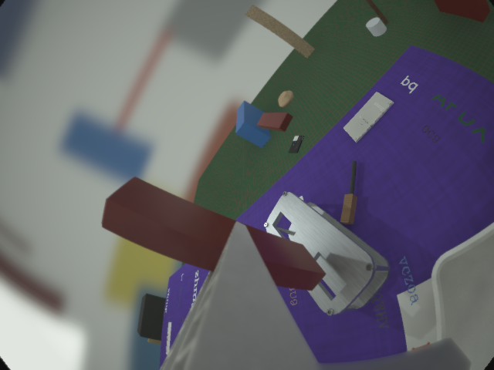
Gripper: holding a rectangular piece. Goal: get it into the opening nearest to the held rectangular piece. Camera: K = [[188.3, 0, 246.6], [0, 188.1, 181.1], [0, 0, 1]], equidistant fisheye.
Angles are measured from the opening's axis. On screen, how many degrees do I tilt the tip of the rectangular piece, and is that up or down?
3.0°, up
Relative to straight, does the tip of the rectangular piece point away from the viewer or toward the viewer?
toward
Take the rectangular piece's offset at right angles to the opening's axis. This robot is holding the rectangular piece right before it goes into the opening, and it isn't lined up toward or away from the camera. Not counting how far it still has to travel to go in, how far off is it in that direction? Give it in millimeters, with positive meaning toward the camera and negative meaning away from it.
-6.5 mm
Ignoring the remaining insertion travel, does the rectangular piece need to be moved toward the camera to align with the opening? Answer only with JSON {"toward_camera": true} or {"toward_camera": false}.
{"toward_camera": true}
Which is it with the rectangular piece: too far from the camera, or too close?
Too far from the camera, 6.5 mm.
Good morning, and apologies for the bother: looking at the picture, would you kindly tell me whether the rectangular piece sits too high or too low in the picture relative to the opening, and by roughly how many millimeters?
Too high, by 5.1 mm
